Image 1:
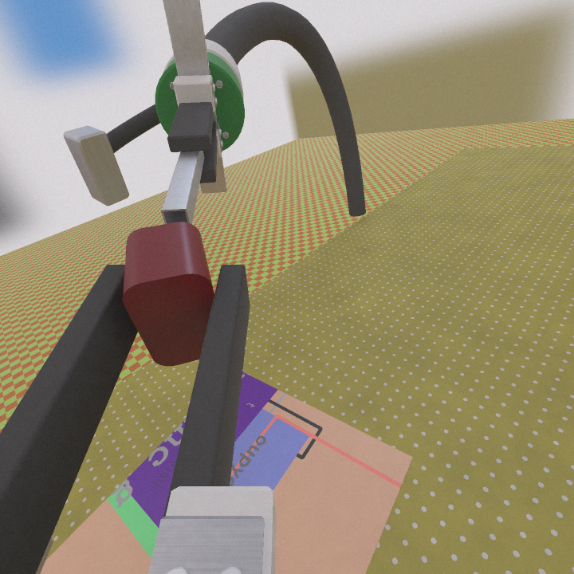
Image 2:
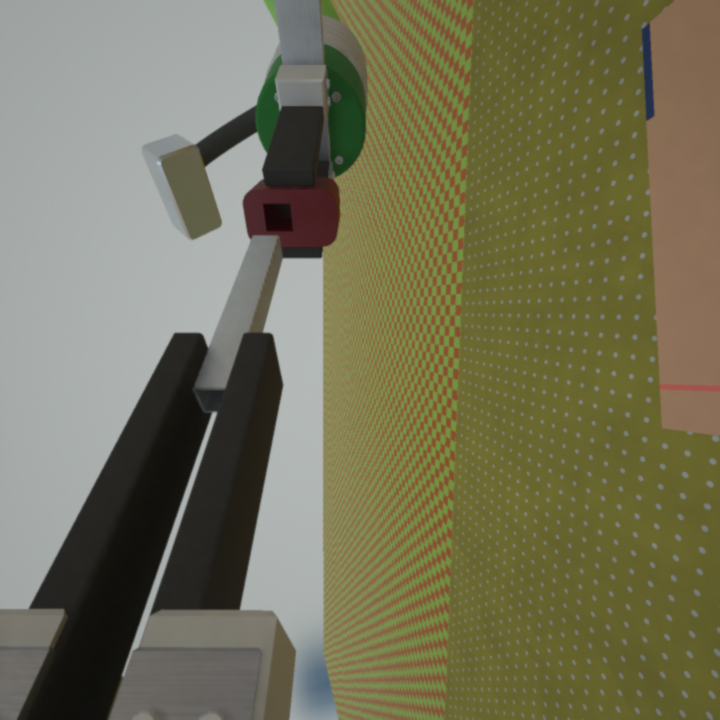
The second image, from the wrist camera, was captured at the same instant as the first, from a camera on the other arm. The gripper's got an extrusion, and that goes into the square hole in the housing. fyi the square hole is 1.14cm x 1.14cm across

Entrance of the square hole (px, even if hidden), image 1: (169,259)
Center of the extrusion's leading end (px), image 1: (176,220)
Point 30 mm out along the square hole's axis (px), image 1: (165,215)
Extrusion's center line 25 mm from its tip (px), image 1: (183,190)
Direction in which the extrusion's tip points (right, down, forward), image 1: [0.11, 0.70, -0.71]
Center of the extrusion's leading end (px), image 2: (267,247)
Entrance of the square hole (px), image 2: (278,217)
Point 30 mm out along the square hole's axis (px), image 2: (263,240)
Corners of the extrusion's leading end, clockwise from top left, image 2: (251,235), (279,235), (283,259), (257,259)
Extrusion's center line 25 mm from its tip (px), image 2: (254,287)
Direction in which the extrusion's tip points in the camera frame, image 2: [0.01, -0.72, 0.69]
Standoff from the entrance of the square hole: 25.4 mm
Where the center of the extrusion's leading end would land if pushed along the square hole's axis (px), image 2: (279,227)
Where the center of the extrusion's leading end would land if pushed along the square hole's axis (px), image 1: (181,257)

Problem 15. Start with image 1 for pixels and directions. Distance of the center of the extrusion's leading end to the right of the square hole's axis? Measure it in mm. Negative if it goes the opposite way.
+4.2

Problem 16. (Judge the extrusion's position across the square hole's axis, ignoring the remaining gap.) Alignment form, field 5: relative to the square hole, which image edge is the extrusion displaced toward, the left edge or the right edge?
Right edge

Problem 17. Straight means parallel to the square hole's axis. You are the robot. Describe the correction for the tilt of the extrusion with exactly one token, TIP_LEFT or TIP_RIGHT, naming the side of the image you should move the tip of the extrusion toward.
TIP_RIGHT

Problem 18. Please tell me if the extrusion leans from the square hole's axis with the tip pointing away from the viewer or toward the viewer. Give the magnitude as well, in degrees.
Away, 2 degrees

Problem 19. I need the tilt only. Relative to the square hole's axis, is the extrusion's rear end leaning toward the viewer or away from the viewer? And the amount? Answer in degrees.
Toward, 2 degrees
